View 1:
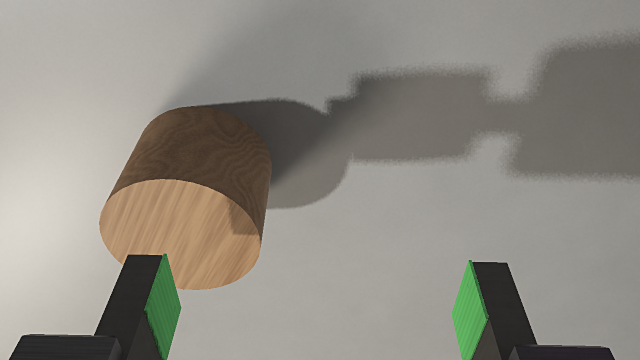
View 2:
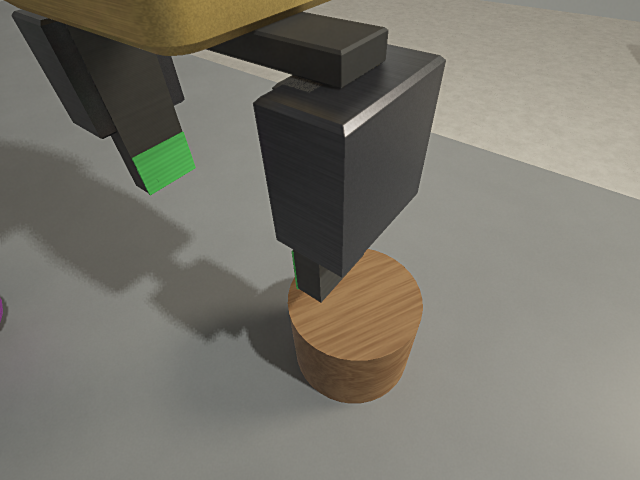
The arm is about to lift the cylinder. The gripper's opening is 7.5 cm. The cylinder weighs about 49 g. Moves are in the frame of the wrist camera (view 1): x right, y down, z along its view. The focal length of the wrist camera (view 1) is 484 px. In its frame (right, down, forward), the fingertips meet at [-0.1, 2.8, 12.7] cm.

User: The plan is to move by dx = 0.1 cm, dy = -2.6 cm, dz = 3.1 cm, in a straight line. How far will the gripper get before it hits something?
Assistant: About 2.7 cm

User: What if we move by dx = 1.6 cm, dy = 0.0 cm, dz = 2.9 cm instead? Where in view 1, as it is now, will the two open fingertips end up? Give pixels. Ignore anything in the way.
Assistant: [252, 263] and [484, 268]

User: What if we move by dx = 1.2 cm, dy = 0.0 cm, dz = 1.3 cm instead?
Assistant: [230, 272] and [488, 277]
